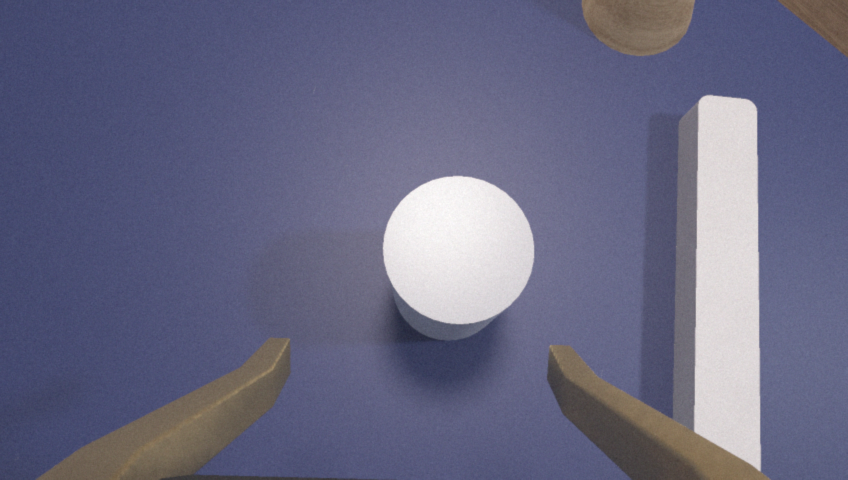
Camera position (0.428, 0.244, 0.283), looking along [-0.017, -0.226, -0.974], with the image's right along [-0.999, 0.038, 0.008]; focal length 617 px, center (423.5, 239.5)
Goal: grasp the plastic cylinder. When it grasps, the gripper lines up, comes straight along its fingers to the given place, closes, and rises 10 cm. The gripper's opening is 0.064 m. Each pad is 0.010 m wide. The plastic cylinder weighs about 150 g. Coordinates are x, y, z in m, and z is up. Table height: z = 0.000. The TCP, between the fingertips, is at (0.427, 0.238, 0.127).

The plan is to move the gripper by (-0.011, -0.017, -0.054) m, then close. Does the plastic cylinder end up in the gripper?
No.
